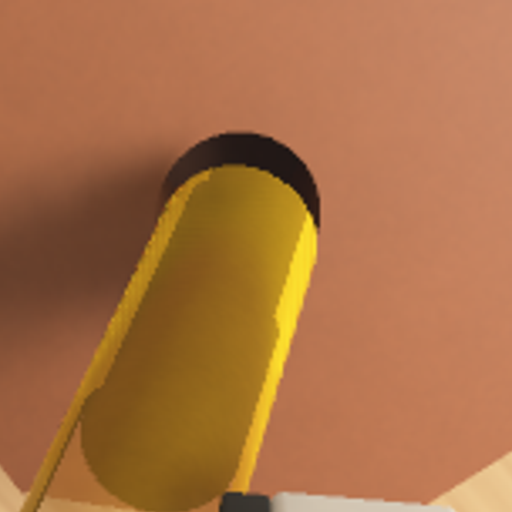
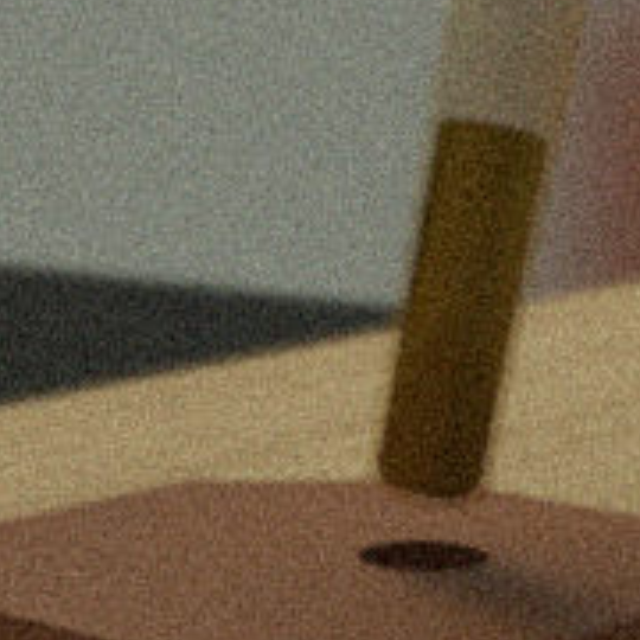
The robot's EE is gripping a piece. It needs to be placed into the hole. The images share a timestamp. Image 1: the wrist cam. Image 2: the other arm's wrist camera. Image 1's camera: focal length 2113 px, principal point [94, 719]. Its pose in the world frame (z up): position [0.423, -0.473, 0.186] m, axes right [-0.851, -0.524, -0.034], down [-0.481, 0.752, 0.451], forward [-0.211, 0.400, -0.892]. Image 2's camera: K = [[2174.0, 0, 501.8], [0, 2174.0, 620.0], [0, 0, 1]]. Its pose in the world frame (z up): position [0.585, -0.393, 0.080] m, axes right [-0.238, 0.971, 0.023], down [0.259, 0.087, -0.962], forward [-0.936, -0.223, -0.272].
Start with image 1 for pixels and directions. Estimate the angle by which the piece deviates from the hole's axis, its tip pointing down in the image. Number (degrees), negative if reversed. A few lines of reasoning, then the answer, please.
Tip at [238, 238]
30 mm back along its center line: [168, 421]
If it were straight, that would be at [252, 365]
The difference has a component of 60.5 px down in the image
At about 16.37 px/mm, that's 60.5 / 16.37 = 3.7 mm
Its rear end leans asin(3.7 / 30) = 7° that way, so its tip points up in the image
So: -7
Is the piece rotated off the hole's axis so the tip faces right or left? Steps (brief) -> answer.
Tip at [238, 238]
30 mm back along its center line: [168, 421]
If it were straight, that would be at [252, 365]
The difference has a component of 82.7 px left
At about 17.14 px/mm, that's 82.7 / 17.14 = 4.8 mm
Its rear end leans asin(4.8 / 30) = 9° that way, so its tip points right
So: Right
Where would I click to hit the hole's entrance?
[238, 214]
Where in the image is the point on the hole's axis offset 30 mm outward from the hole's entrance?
[251, 331]
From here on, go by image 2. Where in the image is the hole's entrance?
[422, 555]
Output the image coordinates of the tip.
[425, 489]
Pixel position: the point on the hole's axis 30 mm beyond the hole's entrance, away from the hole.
[427, 224]
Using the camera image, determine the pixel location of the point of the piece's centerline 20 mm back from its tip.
[466, 276]
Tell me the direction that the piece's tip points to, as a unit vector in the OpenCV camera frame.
[-0.19, 0.91, 0.38]
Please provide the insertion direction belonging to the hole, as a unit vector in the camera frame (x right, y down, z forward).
[-0.02, 0.96, 0.27]
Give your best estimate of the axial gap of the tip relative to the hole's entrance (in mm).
6.2
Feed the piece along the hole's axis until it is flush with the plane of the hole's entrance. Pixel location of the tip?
[425, 555]
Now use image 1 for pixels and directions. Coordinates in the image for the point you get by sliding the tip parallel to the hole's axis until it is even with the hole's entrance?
[236, 217]
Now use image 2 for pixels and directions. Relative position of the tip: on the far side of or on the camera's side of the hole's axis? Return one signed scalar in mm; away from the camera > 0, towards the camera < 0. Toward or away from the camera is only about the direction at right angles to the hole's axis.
-0.1
